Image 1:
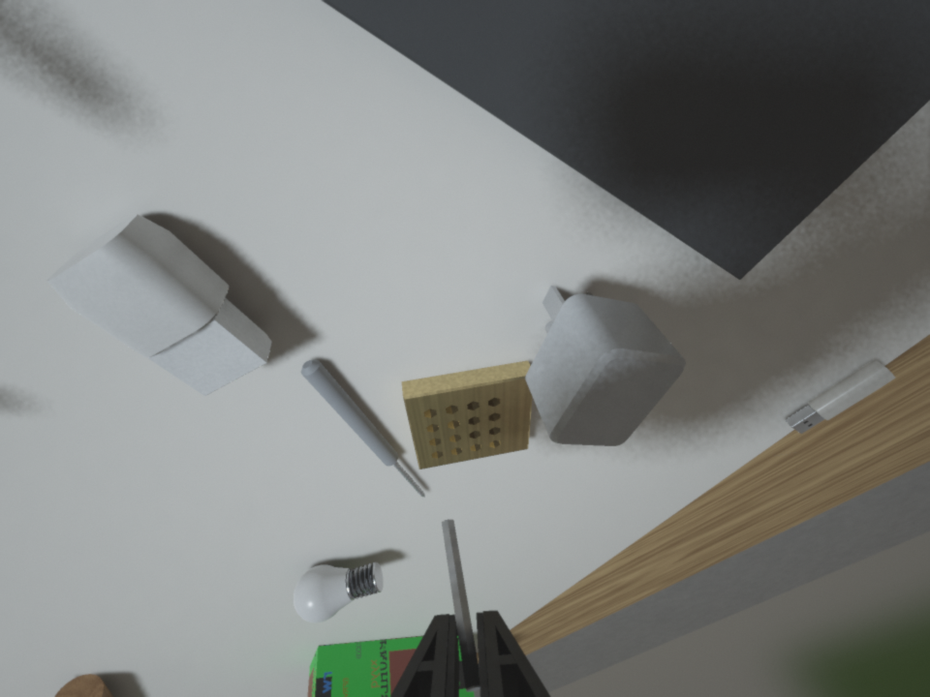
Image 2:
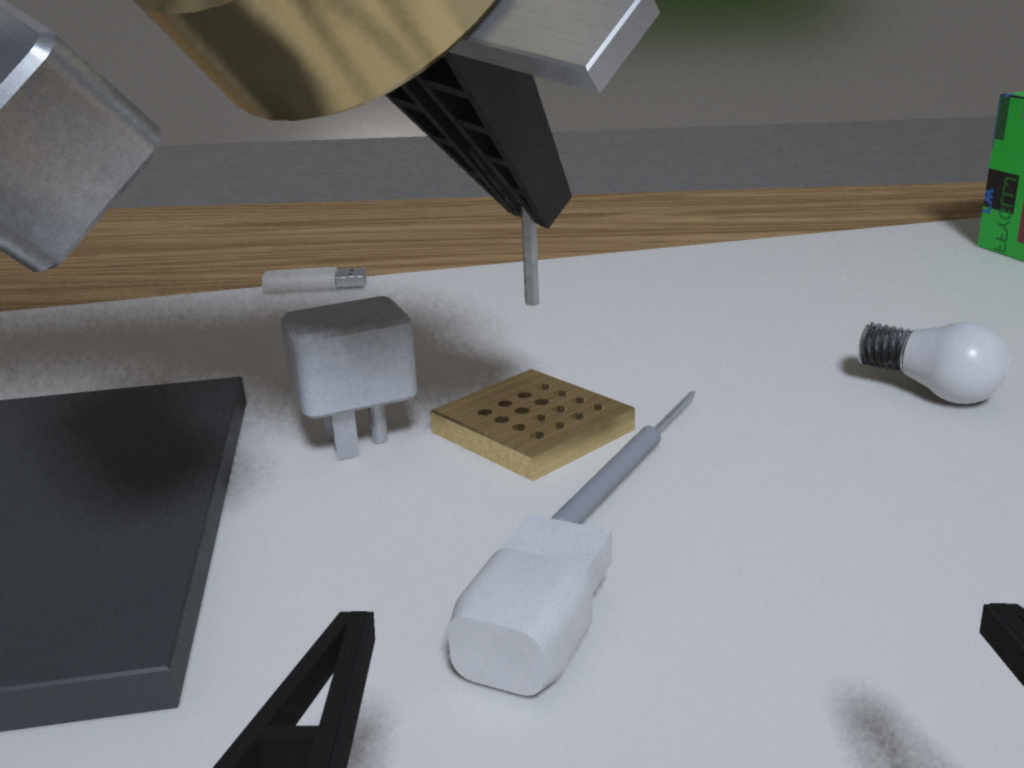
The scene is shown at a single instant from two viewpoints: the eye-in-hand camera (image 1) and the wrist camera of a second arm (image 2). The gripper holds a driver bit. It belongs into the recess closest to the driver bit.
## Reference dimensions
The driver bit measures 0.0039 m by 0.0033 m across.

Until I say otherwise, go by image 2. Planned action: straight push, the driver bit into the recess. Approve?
Yes. It's lined up and straight, so slide it straight in.
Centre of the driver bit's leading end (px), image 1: (447, 522)
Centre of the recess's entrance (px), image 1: (430, 413)
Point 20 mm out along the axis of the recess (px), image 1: (438, 464)
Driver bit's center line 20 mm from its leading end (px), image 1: (460, 604)
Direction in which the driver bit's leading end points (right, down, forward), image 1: [-0.18, -0.64, 0.74]
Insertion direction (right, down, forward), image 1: [-0.18, -0.64, 0.74]
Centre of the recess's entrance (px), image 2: (537, 435)
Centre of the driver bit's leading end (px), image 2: (532, 303)
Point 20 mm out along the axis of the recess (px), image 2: (534, 368)
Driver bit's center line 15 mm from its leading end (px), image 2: (529, 247)
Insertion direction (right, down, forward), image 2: [0.05, 0.91, 0.40]
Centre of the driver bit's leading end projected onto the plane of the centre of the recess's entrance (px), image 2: (537, 435)
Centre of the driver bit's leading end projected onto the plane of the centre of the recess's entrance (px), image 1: (430, 413)
